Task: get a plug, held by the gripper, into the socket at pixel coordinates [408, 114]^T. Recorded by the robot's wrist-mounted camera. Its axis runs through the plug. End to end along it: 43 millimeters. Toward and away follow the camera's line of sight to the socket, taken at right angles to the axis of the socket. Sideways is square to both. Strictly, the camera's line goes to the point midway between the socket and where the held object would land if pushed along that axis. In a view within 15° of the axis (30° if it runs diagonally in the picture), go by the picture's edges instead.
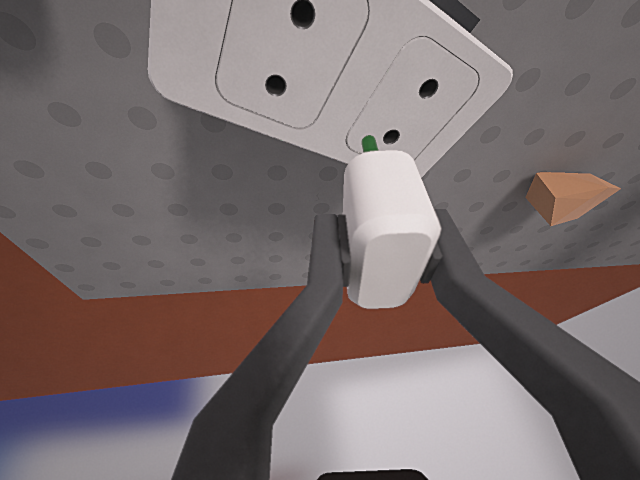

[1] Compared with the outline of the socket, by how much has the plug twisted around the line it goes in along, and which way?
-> Anticlockwise, 30°.

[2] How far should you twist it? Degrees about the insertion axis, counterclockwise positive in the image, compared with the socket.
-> -30

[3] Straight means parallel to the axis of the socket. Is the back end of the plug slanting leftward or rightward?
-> It slants leftward.

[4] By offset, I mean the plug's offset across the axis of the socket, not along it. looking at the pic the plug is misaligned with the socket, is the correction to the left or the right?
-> to the right

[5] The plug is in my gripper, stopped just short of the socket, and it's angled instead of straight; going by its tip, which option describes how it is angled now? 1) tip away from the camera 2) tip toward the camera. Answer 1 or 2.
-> 1

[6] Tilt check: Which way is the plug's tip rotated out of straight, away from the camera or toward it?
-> The tip is rotated 6° away from the camera.
